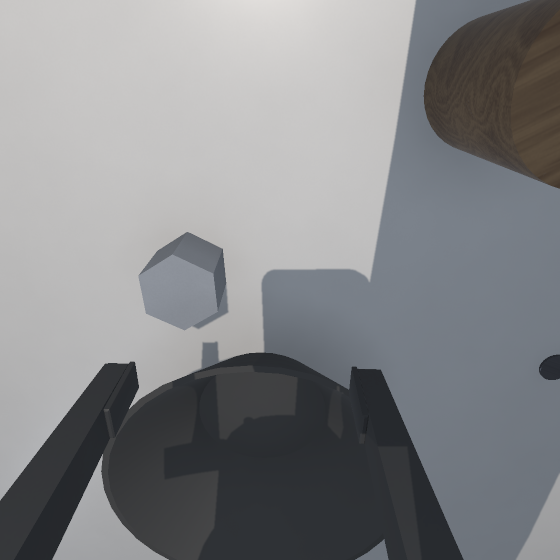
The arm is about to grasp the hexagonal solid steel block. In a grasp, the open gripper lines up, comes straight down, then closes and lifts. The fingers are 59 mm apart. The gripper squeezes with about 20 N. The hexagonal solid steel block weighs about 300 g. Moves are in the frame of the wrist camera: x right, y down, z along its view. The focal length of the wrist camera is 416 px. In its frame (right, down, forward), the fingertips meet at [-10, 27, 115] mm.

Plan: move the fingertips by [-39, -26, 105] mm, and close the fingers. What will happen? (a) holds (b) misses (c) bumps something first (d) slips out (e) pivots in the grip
a
